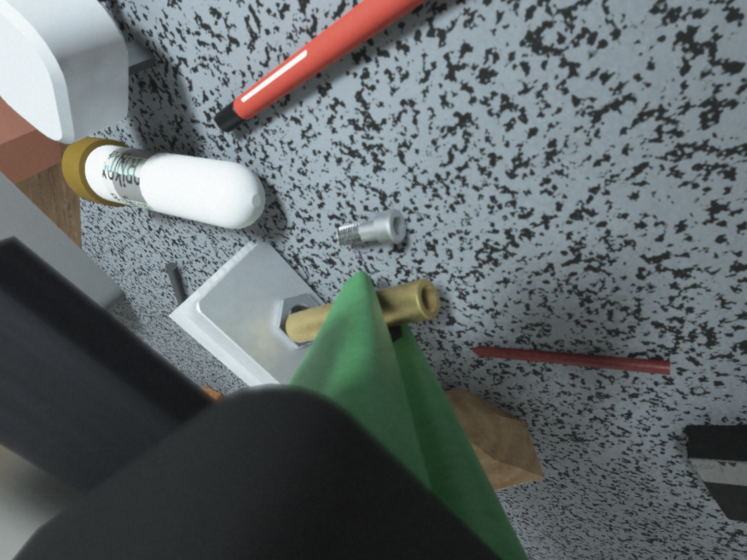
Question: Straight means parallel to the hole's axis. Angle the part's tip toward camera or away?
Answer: away
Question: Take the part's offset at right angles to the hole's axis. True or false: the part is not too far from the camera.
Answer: True
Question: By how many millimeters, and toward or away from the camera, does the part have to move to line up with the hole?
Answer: 5.2 mm away from the camera.
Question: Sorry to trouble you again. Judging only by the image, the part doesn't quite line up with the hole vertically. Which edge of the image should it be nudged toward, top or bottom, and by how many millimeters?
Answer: Top, 2.9 mm
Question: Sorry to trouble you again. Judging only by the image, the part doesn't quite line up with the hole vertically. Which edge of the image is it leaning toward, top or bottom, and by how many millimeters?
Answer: Bottom, 2.9 mm
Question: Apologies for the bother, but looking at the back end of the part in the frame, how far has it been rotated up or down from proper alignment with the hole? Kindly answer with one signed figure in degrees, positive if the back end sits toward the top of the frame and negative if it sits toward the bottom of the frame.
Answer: -3°
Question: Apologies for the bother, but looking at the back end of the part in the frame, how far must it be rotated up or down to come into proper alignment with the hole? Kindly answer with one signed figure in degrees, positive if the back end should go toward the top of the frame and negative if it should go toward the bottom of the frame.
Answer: +3°
